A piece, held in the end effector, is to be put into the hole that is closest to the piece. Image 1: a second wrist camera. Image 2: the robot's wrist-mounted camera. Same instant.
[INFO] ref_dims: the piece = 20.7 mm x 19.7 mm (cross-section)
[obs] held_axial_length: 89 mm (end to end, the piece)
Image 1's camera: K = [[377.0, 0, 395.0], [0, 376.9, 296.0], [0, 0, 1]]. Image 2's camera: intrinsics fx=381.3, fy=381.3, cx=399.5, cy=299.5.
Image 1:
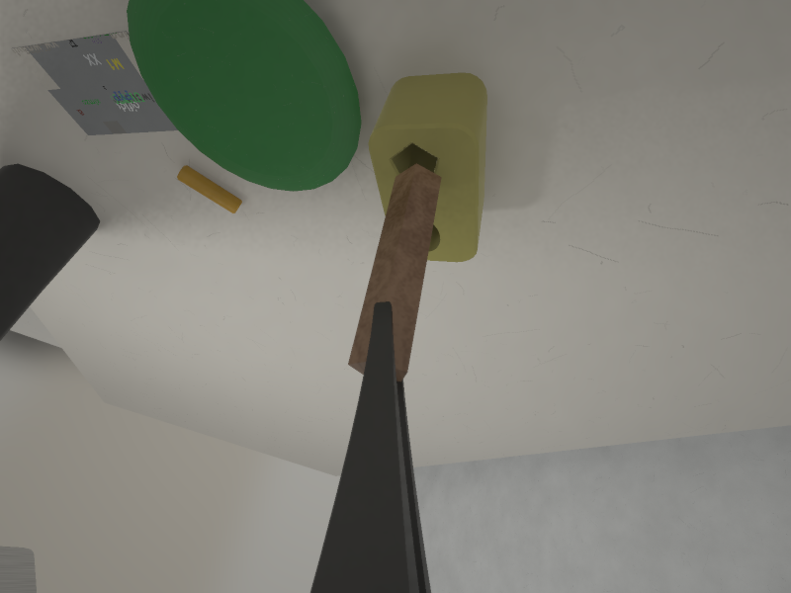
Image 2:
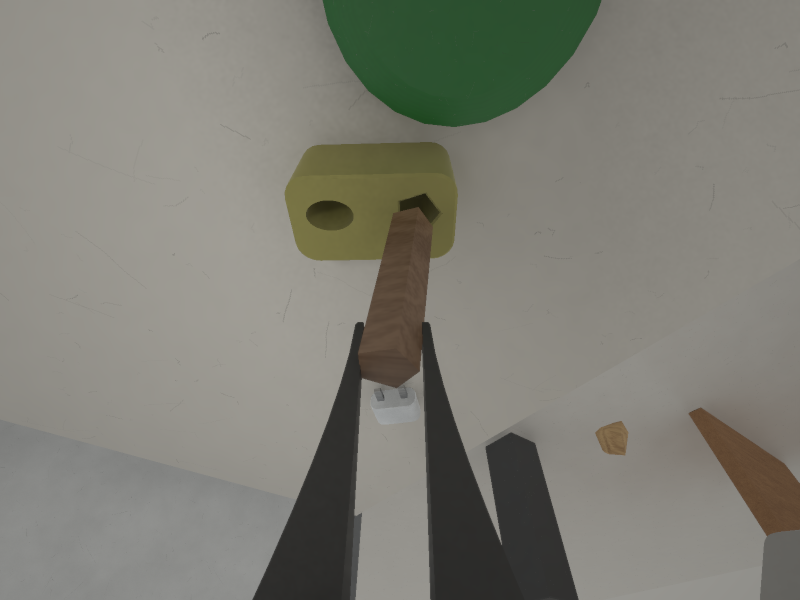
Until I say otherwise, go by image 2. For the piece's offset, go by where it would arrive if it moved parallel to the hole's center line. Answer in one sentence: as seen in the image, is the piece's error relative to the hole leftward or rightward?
Its error is leftward.
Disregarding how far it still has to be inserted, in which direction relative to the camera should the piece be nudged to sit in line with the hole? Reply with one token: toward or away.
toward
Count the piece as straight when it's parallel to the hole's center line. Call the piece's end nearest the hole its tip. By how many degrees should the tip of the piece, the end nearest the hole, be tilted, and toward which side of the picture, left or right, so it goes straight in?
6° to the left
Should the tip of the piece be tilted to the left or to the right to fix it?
The tip should be tilted to the left.
